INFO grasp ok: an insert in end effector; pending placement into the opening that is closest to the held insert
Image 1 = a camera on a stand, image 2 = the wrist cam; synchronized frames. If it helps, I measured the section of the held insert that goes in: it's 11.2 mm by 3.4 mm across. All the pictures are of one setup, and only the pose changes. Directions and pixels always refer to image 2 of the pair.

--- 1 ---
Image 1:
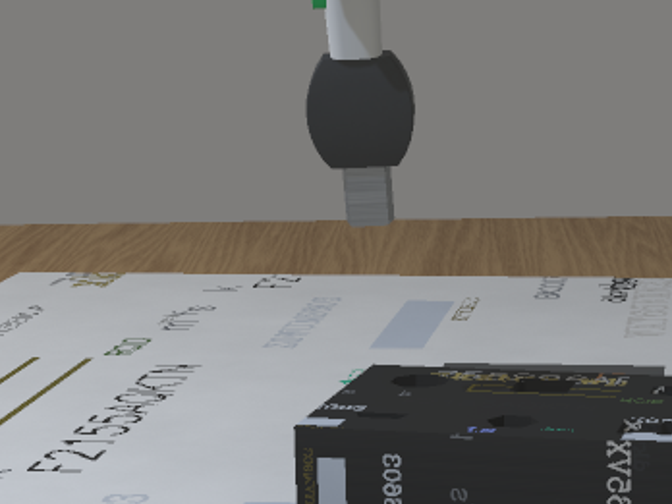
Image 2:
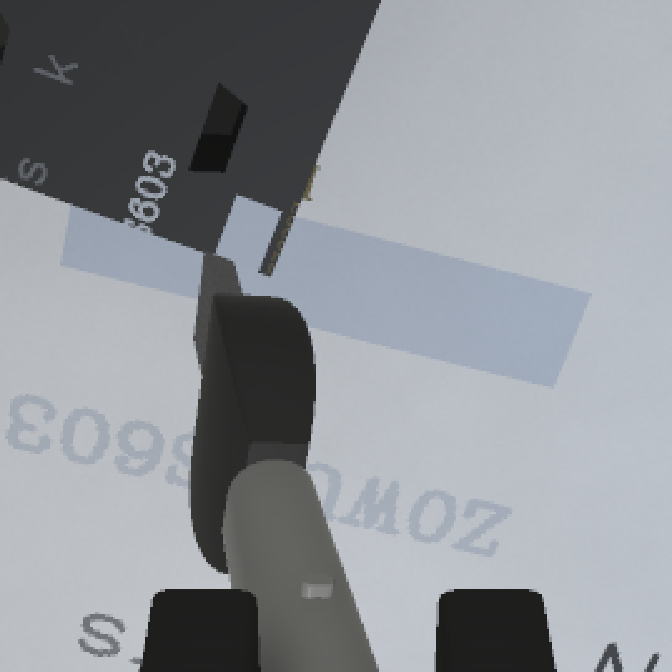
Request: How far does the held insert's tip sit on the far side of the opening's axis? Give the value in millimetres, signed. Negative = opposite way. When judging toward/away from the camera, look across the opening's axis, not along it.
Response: 1.0
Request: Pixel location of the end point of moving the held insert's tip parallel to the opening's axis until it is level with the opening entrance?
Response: (236, 144)
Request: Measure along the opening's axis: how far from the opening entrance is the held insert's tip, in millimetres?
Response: 46.6 mm

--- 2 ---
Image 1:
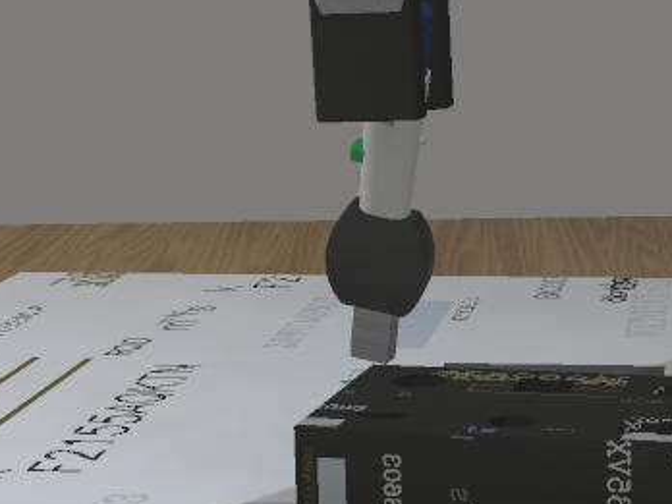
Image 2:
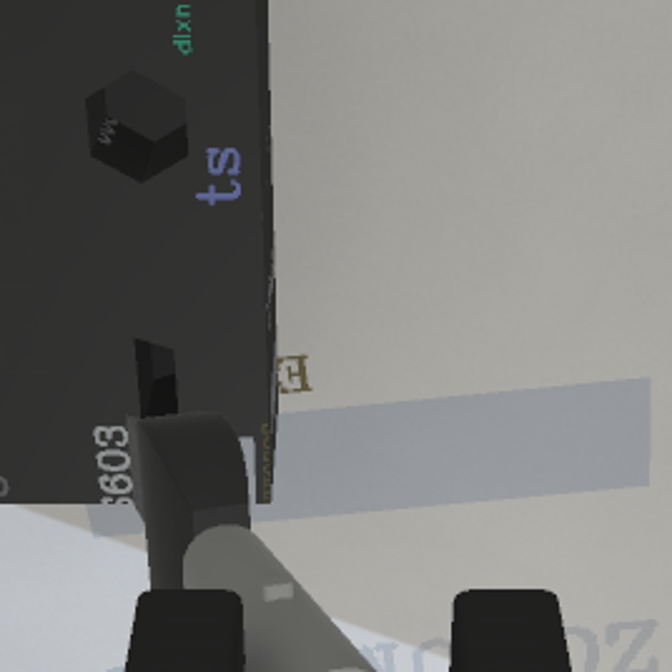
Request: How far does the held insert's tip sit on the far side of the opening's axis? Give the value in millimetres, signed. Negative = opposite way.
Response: 2.3
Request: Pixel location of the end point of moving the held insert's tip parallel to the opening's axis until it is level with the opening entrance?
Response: (155, 402)
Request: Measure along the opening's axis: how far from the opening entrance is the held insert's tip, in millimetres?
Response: 14.1 mm

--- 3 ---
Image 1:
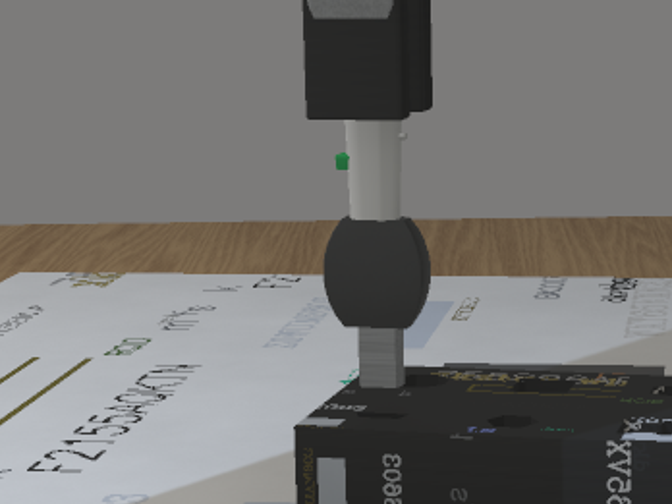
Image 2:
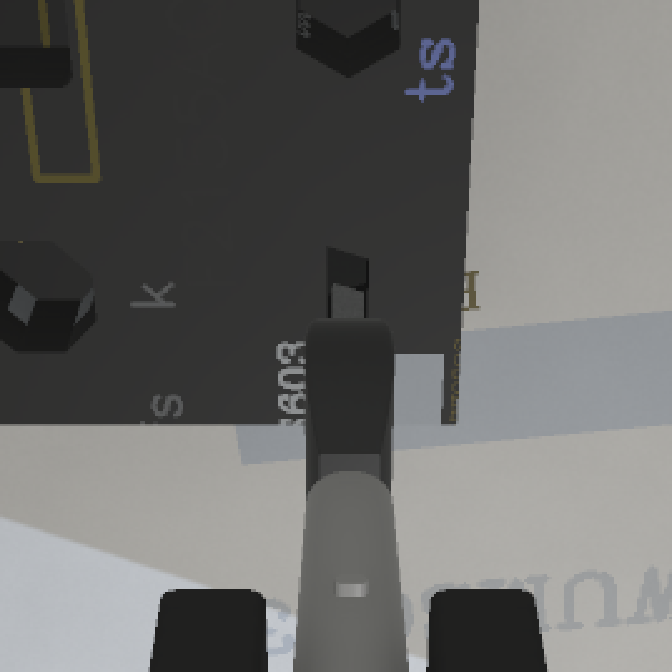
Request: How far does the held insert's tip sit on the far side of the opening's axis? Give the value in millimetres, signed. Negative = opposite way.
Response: 0.0
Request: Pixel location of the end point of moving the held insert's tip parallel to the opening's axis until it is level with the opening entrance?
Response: (347, 298)
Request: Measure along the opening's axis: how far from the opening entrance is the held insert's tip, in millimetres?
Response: 7.3 mm

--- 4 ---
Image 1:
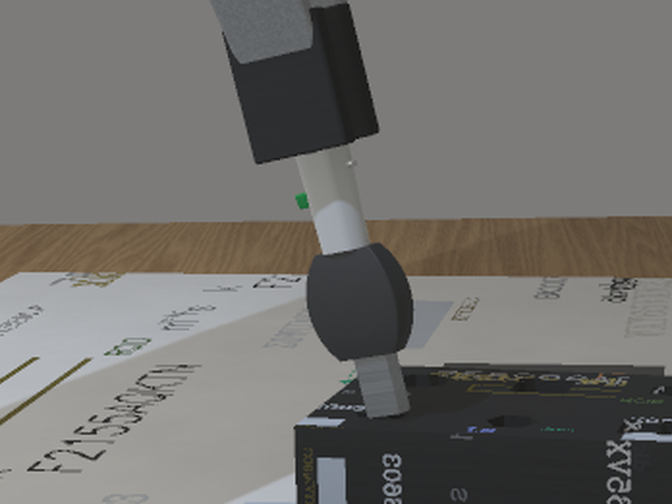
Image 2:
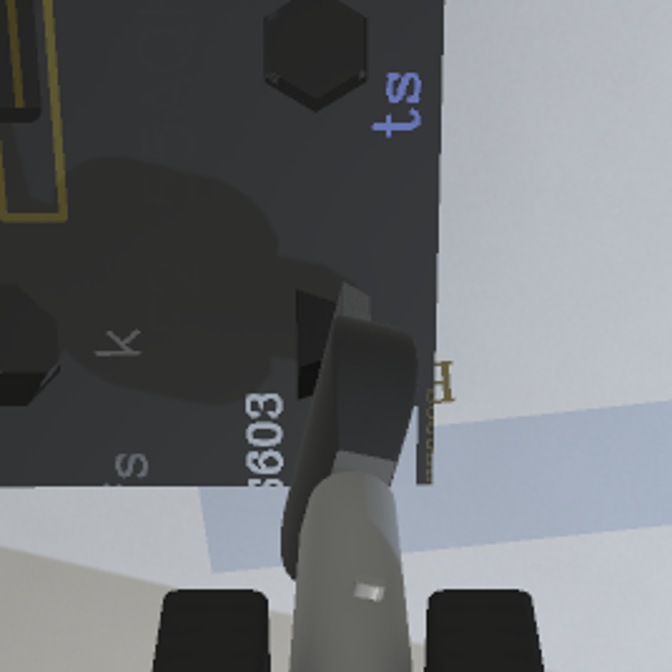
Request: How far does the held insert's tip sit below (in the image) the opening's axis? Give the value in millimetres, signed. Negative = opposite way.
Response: -2.6
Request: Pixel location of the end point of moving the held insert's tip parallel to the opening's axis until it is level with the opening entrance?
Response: (345, 323)
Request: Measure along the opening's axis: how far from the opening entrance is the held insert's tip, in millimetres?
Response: 1.2 mm

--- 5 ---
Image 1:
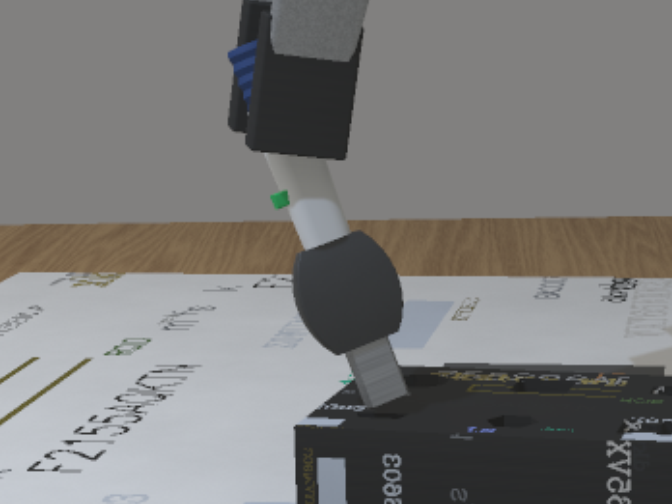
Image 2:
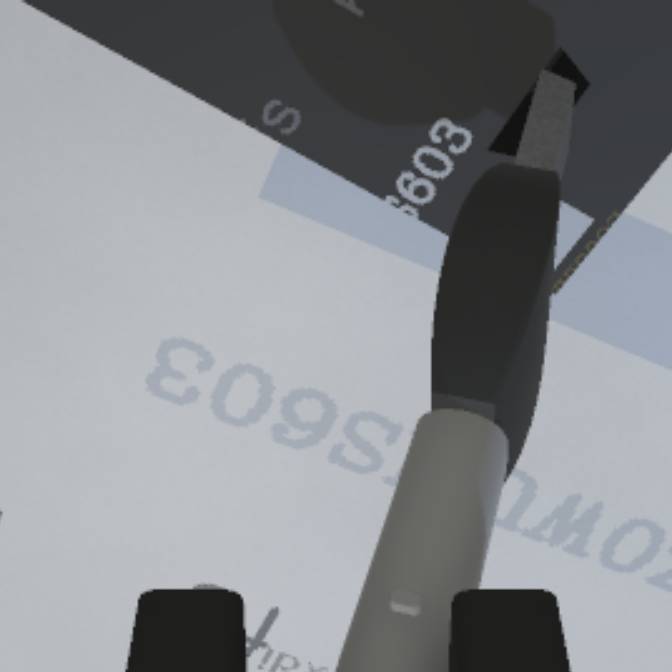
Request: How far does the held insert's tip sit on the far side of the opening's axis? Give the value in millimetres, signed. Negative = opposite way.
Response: -1.7
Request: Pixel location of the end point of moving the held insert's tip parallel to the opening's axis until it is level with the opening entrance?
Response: (555, 94)
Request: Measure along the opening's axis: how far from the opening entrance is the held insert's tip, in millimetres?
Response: 3.8 mm
